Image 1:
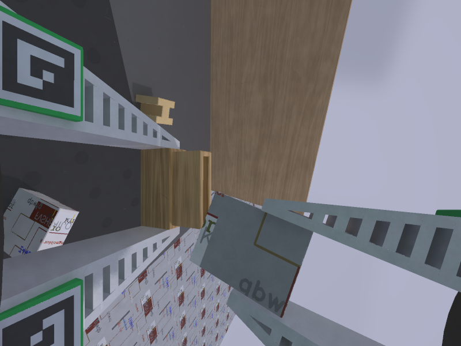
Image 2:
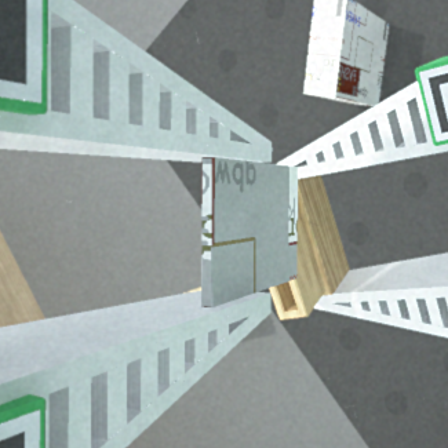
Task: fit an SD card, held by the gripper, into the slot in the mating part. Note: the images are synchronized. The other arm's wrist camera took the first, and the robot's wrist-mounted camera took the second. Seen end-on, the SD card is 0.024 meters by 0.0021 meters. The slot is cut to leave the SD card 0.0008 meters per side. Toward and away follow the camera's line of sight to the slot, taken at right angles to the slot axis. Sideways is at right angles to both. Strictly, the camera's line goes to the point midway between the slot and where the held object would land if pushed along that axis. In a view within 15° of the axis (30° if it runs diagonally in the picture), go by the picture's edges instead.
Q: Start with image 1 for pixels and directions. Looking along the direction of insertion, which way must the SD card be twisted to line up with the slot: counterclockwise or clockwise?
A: counterclockwise

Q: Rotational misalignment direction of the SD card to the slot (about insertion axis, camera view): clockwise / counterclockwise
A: clockwise

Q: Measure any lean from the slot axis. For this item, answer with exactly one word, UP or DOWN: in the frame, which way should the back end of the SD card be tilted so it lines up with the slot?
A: UP

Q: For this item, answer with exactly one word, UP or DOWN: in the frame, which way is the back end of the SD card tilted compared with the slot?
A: DOWN

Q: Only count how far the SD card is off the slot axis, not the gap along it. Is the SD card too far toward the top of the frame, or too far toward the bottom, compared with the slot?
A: Too far toward the bottom

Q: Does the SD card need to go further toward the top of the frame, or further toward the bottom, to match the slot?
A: Further toward the top

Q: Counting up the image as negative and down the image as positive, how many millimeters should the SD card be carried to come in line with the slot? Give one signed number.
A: -13 mm

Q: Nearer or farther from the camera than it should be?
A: nearer
